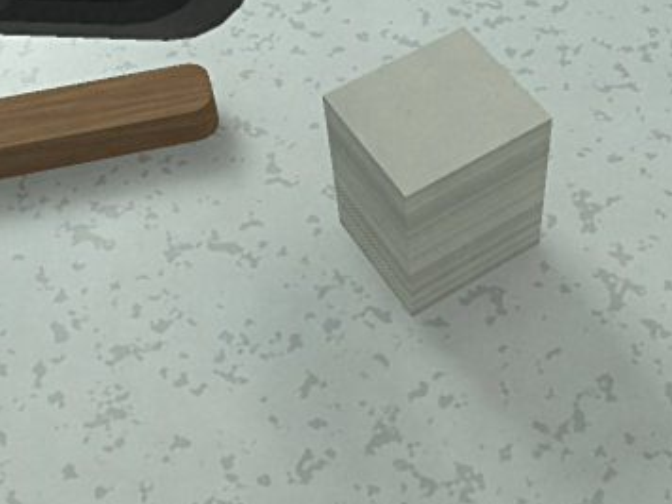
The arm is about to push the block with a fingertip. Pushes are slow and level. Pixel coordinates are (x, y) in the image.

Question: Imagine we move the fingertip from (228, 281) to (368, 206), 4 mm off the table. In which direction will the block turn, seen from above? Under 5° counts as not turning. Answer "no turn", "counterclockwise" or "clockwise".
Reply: clockwise

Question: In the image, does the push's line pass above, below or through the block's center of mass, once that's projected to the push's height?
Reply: Above it

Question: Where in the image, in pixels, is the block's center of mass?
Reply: (437, 174)
